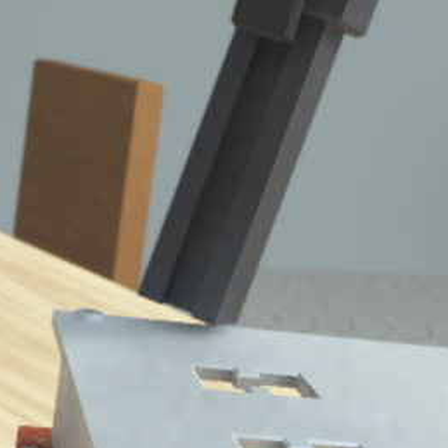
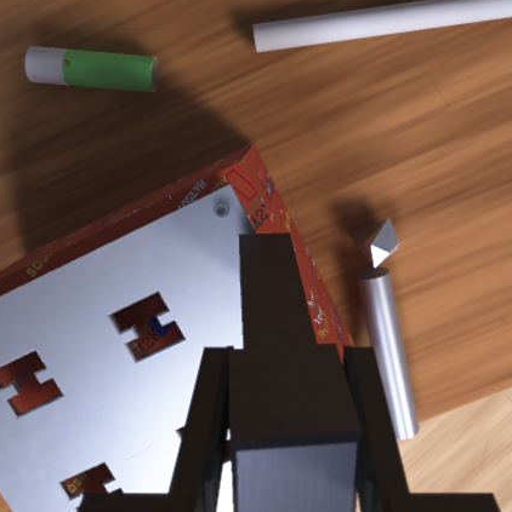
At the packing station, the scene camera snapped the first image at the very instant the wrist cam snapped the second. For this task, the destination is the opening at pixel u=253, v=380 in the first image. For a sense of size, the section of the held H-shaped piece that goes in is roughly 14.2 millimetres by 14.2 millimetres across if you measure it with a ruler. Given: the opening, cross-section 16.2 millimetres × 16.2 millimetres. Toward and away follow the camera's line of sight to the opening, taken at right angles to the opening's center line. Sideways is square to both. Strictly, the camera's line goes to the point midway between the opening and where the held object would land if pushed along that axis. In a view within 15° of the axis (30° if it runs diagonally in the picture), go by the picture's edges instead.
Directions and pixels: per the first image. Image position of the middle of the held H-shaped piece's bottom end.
(187, 309)

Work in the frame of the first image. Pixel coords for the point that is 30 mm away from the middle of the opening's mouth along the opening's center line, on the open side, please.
(281, 179)

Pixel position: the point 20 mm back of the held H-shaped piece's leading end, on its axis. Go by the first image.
(228, 198)

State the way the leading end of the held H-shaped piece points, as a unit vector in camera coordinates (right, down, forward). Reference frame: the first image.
[-0.35, 0.94, 0.03]

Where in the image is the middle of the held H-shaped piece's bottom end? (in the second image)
(264, 256)

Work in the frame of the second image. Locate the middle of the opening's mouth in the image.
(146, 327)

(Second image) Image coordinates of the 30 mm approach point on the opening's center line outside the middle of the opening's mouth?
(115, 378)

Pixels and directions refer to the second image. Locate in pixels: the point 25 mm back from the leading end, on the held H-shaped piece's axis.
(271, 305)

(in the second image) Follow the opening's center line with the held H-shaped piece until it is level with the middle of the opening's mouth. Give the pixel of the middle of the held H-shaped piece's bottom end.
(264, 253)

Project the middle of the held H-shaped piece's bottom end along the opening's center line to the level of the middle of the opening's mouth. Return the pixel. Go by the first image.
(185, 322)

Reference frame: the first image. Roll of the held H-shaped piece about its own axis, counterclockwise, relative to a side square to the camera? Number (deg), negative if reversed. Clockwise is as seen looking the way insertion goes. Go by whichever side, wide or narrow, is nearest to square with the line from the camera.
-16

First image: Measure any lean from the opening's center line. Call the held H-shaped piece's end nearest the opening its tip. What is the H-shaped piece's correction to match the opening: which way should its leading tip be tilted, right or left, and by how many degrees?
Right, 13 degrees

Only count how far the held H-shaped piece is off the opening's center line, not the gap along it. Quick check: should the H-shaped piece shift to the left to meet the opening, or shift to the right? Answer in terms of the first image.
It should shift to the right.

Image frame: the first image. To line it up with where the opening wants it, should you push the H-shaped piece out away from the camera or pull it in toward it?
Pull in

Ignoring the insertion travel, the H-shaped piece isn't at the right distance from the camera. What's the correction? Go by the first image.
Bring it closer to the camera.

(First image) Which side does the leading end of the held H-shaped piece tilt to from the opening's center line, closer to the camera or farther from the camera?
Closer

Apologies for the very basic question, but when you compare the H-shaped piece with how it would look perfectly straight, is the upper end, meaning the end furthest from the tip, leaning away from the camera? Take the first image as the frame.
Yes

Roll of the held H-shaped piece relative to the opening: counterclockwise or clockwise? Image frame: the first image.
Clockwise

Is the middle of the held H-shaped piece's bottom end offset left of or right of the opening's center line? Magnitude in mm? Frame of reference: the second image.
23.1 mm right

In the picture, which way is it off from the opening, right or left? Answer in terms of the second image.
right

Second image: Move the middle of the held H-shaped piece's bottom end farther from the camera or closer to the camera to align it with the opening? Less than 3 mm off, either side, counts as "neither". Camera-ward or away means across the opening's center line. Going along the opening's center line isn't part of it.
Farther

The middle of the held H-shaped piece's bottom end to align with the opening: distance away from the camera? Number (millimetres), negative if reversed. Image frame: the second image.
34.4
